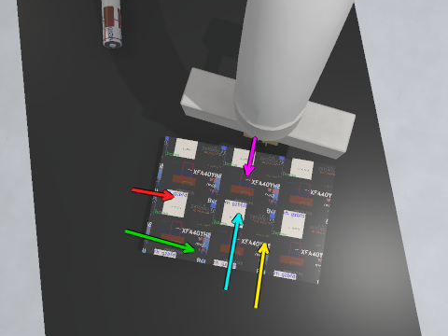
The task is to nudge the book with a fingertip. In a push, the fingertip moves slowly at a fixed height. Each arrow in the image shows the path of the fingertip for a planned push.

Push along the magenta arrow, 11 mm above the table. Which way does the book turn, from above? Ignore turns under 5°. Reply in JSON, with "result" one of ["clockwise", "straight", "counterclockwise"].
{"result": "straight"}
